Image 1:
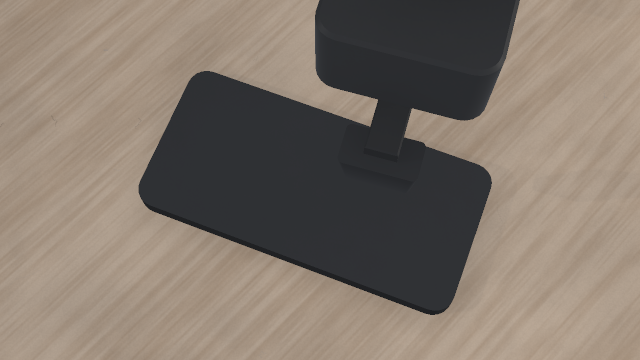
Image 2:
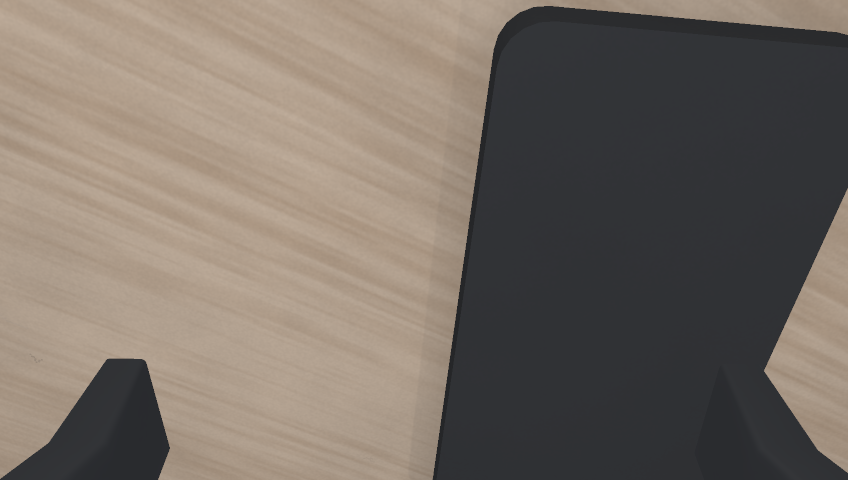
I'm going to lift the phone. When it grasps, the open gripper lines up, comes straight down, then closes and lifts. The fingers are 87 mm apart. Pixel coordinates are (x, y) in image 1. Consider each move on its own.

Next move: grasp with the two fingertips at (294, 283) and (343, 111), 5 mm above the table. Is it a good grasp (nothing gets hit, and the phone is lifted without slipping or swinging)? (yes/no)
yes

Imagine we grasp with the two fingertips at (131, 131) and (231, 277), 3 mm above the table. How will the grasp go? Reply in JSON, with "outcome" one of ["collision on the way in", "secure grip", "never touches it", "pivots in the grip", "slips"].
{"outcome": "slips"}

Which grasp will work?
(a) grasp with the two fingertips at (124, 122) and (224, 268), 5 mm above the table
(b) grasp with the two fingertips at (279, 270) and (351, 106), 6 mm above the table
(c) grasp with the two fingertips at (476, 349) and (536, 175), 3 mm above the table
(b)
